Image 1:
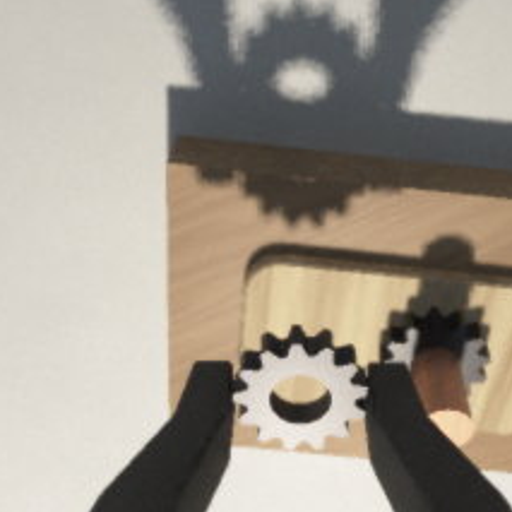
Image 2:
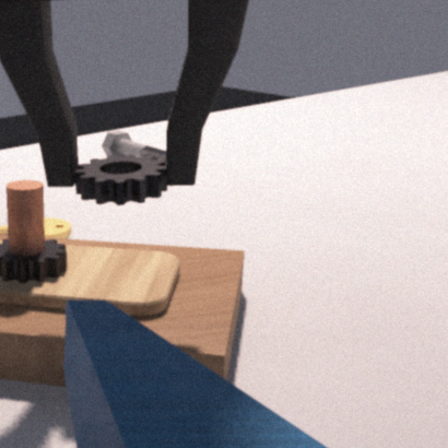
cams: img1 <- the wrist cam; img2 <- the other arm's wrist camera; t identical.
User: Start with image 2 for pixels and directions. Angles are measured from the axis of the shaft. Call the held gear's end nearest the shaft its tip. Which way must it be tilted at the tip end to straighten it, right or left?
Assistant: left

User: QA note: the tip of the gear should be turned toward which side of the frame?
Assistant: Left
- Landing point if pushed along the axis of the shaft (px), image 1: (300, 368)
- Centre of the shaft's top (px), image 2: (24, 184)
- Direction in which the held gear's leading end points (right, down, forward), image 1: [0.01, -0.60, 0.80]

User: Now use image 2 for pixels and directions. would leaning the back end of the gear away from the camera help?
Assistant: yes

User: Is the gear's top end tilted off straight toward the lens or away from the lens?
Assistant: Toward the lens, 3 degrees.
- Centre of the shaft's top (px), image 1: (446, 430)
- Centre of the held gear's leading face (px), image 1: (300, 379)
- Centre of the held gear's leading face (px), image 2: (121, 190)

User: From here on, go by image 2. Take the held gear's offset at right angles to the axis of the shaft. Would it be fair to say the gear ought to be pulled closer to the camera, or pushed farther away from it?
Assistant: pushed

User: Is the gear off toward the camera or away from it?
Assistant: toward
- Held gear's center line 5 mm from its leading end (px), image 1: (300, 394)
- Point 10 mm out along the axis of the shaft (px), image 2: (23, 154)

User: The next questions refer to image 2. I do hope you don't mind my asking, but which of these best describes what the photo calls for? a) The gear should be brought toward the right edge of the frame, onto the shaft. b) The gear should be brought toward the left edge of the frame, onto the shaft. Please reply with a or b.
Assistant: b

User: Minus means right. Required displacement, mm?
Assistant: 30.0 mm
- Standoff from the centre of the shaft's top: 3.6 mm
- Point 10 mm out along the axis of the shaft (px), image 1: (451, 463)
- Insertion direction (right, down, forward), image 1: [0.05, -0.65, 0.76]
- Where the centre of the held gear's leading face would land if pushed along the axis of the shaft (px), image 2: (121, 201)

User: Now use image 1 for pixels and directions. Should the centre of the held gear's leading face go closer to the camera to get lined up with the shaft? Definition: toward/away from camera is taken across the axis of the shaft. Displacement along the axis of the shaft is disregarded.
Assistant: No
